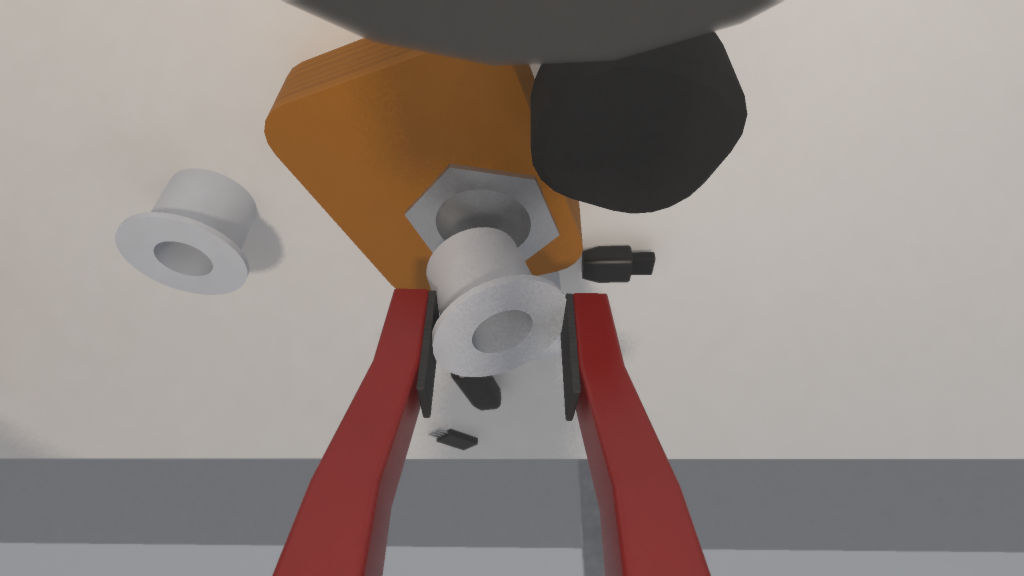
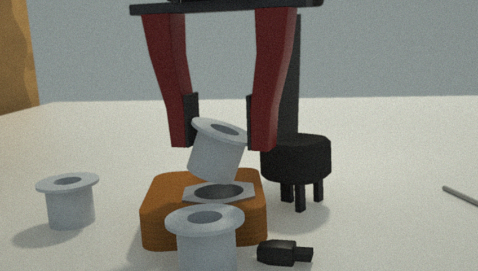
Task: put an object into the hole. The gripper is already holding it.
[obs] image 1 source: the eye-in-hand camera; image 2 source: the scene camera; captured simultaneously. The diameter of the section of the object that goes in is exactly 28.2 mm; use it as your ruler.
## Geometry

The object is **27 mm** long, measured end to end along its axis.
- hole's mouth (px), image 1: x=483, y=225
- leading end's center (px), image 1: x=472, y=264
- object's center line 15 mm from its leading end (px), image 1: x=488, y=300
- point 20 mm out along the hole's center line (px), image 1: x=479, y=276
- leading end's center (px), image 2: x=210, y=173
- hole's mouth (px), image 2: x=218, y=191
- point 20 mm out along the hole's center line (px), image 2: x=216, y=157
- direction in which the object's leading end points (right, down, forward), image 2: [-0.31, 0.92, 0.22]
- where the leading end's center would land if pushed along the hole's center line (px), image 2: x=211, y=193
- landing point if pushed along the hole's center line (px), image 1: x=475, y=235

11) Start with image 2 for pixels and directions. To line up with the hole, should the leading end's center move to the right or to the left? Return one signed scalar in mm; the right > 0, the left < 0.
4.3

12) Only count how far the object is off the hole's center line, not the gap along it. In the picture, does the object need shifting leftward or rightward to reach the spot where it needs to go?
It needs shifting rightward.

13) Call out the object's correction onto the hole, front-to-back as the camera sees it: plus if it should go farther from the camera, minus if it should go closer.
+3.1 mm

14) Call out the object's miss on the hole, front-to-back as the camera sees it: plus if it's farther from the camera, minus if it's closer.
-3.1 mm

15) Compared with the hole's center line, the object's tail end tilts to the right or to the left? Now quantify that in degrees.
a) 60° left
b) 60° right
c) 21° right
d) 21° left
c

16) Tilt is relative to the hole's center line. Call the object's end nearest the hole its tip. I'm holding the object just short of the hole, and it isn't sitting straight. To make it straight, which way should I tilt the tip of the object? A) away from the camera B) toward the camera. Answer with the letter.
B
